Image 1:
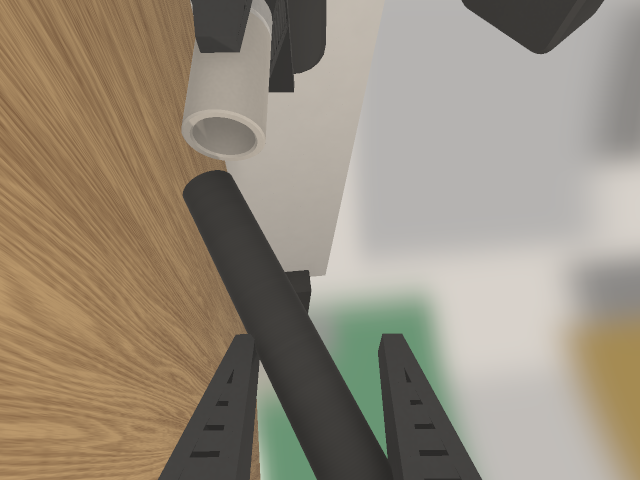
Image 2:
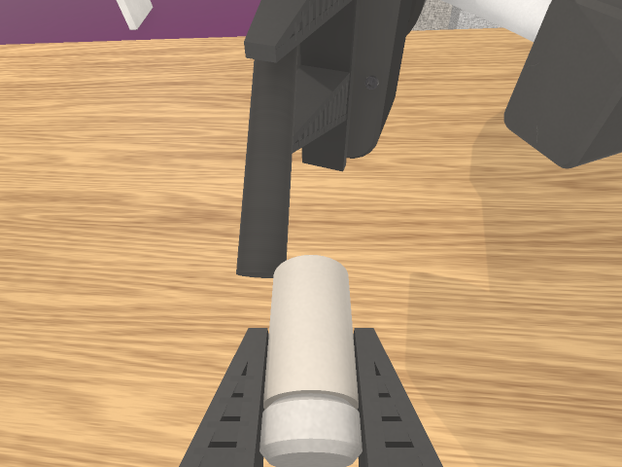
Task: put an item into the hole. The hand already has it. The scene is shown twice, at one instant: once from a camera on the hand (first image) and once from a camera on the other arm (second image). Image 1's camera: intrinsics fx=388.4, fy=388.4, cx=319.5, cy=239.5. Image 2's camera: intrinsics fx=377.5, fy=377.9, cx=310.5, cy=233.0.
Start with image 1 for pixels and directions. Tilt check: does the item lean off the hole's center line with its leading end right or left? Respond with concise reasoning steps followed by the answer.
Leading end at (208, 188)
50 mm back along its center line: (312, 392)
If it were straight, that would be at (180, 429)
The difference has a component of 123.6 px right
At about 5.51 px/mm, that's 123.6 / 5.51 = 22.4 mm
Its rear end leans asin(22.4 / 50) = 27° that way, so its leading end points left
Final answer: left
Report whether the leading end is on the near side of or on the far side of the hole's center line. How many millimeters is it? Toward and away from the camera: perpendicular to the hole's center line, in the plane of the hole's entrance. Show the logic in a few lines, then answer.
Image 1: leading end at (208, 188), hole at (224, 139)
Image 2: leading end at (261, 275), hole at (311, 276)
Let g be the gap along the axis, d the offset away from image 1's camera, and s the offset to the right in image 1
s ≈ -2.0 mm
In image 1 it looks 11.6 mm out along the axis: 0.81 g + 0.58 d + 0.01 s = 11.6
In image 2 it looks -12.3 mm across the axis (right is positive): -0.96 d - 0.29 s = -12.3
Solving: g = 4.7 mm, d = 13.4 mm
Final answer: far side, 13.4 mm
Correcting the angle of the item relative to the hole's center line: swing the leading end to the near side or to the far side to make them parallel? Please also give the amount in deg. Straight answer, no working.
near side, 12 degrees
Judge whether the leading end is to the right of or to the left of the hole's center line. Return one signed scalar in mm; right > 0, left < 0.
-2.0
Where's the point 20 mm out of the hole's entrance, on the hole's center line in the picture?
(214, 228)
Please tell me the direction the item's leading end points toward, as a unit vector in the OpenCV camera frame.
[-0.49, -0.79, 0.36]
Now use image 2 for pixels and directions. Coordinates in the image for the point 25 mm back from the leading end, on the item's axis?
(267, 179)
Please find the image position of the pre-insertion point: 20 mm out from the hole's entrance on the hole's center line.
(311, 213)
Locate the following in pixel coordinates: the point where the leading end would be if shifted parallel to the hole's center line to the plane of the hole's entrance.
(259, 291)
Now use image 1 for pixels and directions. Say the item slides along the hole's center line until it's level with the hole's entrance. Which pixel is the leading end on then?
(210, 171)
